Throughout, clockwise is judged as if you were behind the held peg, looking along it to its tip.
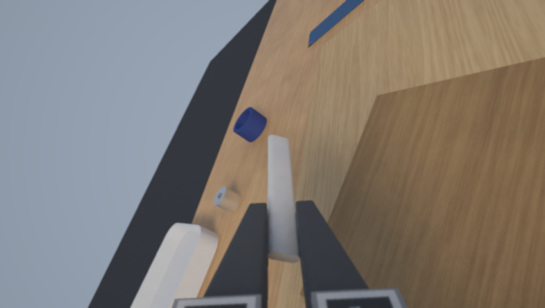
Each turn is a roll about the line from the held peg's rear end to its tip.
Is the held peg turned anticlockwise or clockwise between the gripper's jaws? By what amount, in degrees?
clockwise, 21 degrees
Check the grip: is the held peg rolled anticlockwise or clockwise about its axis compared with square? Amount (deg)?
clockwise, 21 degrees
